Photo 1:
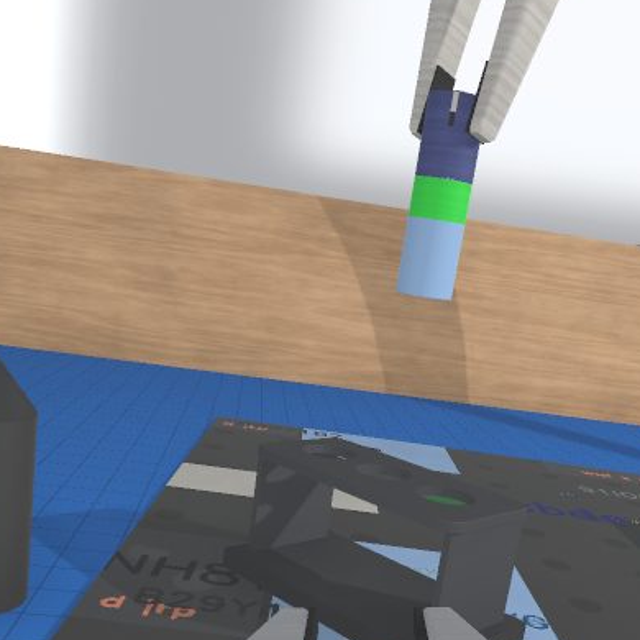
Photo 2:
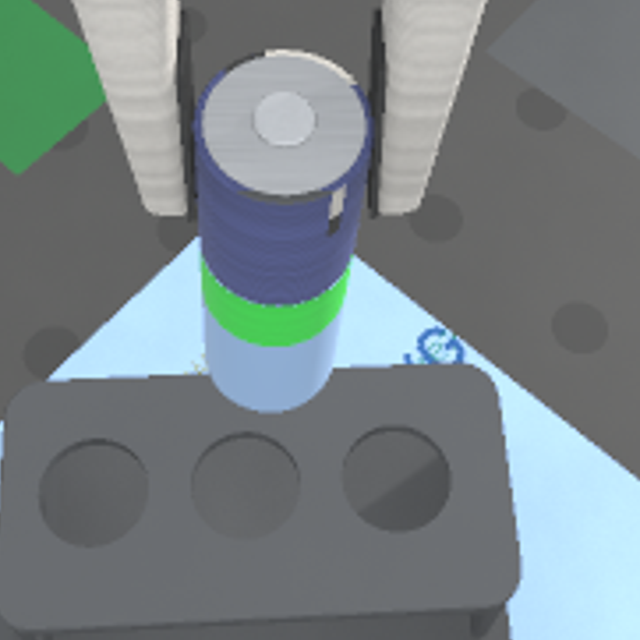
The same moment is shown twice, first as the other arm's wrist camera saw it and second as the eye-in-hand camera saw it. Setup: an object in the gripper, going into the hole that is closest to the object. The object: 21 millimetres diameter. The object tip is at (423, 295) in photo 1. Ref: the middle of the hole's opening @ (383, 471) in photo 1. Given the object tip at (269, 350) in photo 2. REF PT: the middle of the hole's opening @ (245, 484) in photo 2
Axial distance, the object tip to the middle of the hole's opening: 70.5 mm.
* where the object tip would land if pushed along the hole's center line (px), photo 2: (273, 484)
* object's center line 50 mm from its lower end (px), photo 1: (447, 155)
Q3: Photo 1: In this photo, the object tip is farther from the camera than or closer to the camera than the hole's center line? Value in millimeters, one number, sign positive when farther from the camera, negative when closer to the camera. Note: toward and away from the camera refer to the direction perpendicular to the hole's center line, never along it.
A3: -3.8
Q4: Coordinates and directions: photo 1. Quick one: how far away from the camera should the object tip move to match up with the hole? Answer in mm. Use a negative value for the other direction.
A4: 3.8
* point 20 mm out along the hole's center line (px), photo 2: (243, 453)
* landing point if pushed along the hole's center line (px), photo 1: (393, 475)
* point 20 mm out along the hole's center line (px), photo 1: (391, 423)
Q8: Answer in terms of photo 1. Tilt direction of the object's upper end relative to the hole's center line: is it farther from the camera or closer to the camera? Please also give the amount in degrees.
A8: closer, 2°
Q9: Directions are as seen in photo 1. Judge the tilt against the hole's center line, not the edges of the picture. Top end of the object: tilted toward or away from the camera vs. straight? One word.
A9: toward
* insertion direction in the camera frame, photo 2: [-0.01, 0.51, 0.86]
